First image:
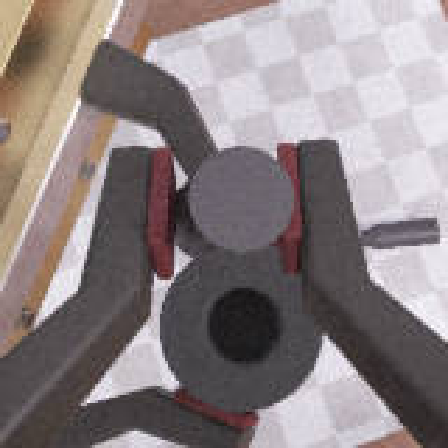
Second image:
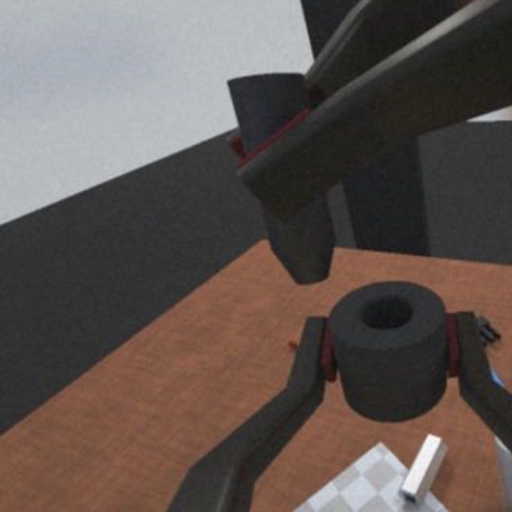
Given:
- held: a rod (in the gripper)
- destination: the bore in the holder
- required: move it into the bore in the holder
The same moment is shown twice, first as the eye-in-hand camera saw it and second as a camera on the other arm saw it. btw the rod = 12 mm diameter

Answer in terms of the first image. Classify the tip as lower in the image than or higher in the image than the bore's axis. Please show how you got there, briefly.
Tip at (202, 222), bore at (242, 325)
Gap along the axis ≈ 16.7 mm
Pushed straight in, it lands at (209, 231)
Its miss has a component of 93.3 px up in the image
Scale that way ≈ 6.02 px/mm
Offset = 93.3 / 6.02 = 15.5 mm
Answer: Higher

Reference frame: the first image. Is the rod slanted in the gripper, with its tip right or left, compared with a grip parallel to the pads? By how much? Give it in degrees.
Left, 12 degrees

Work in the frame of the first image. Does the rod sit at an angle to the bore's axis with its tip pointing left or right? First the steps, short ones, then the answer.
Tip at (202, 222)
30 mm back along its center line: (235, 202)
If it were straight, that would be at (182, 198)
The difference has a component of 52.0 px right
At about 8.51 px/mm, that's 52.0 / 8.51 = 6.1 mm
Its rear end leans asin(6.1 / 30) = 12° that way, so its tip points left
Answer: Left

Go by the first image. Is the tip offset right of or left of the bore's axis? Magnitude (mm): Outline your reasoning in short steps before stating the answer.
Tip at (202, 222), bore at (242, 325)
Gap along the axis ≈ 16.7 mm
Pushed straight in, it lands at (209, 231)
Its miss has a component of 34.2 px left
Scale that way ≈ 5.92 px/mm
Offset = 34.2 / 5.92 = 5.8 mm
Answer: Left, 5.8 mm

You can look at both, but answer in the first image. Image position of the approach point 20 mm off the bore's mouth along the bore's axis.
(238, 328)

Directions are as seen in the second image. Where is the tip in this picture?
(312, 278)

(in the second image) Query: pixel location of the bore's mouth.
(387, 311)

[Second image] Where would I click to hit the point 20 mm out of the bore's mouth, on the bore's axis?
(378, 234)

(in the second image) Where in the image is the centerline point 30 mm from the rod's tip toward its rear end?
(273, 110)

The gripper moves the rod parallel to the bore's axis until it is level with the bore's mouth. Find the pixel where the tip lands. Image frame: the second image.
(327, 344)

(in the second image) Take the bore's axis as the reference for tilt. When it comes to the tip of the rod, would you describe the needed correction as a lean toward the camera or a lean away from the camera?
Away

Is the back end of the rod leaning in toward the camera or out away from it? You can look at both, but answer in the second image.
away
